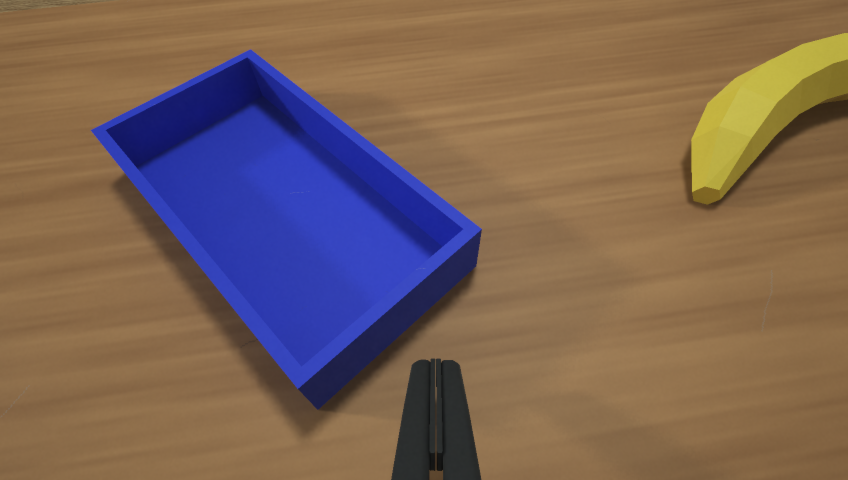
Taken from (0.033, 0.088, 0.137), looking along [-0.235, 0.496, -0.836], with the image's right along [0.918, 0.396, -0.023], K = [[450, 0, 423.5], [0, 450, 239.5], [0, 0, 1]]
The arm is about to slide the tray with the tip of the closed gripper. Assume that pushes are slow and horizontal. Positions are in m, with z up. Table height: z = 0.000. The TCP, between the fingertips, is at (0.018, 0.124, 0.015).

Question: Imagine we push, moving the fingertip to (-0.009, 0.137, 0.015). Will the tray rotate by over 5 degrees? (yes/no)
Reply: no
